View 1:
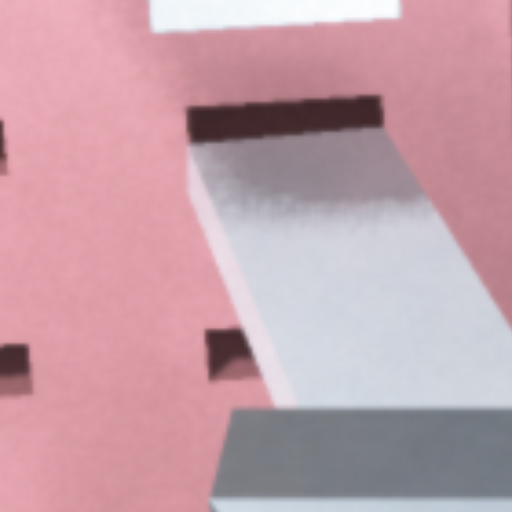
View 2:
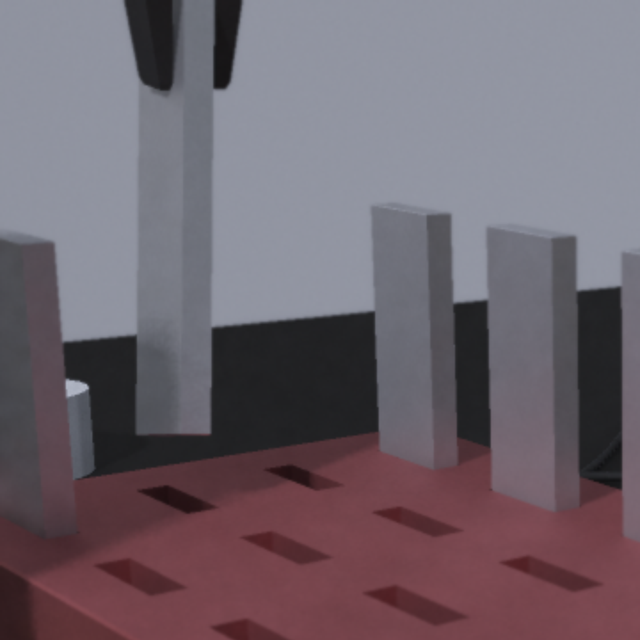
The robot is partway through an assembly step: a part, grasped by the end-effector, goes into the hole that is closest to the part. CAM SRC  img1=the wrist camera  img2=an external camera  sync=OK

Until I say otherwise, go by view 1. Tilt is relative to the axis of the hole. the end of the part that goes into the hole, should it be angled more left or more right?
right

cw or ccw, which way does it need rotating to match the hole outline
ccw

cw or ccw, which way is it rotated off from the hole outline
cw

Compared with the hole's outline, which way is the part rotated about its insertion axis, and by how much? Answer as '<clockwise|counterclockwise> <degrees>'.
clockwise 2

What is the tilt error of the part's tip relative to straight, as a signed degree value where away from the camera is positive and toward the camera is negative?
-9°

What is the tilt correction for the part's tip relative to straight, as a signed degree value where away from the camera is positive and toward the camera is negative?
+9°
